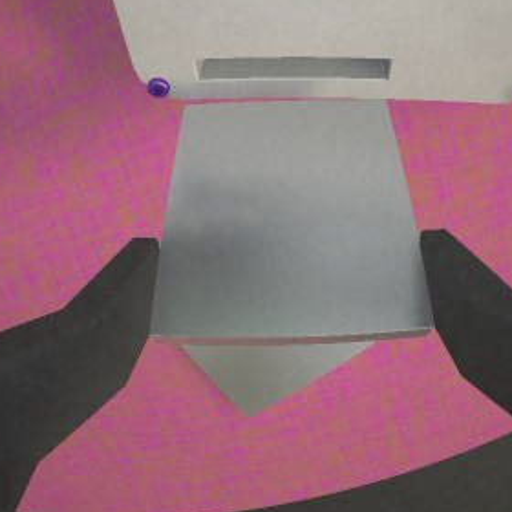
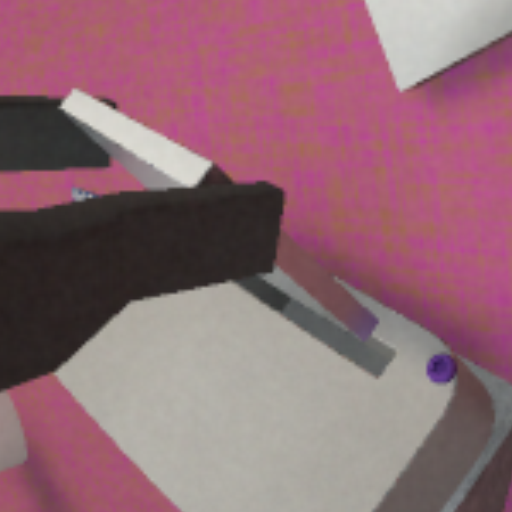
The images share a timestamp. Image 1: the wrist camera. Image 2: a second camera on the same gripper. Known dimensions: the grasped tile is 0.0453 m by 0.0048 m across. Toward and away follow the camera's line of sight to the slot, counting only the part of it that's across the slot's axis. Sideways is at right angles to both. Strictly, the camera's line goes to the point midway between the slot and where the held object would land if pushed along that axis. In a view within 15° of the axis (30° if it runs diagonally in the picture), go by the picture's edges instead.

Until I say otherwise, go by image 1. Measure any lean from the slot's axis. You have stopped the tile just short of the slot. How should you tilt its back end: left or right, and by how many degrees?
Left, 2°

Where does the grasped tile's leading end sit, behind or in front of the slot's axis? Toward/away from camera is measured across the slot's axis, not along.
behind

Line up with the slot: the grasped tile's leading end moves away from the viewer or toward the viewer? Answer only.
toward
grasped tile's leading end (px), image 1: (285, 107)
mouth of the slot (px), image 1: (292, 68)
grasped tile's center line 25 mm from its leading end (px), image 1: (288, 198)
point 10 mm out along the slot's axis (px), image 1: (292, 96)
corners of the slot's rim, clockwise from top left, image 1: (194, 60), (390, 60), (387, 80), (198, 80)
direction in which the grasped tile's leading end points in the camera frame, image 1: [-0.02, -0.80, 0.60]
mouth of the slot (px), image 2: (307, 313)
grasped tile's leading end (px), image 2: (293, 284)
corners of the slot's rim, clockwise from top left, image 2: (248, 258), (397, 350), (378, 377), (231, 279)
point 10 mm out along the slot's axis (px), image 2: (284, 292)
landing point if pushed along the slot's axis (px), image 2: (318, 307)
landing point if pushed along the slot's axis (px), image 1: (286, 76)
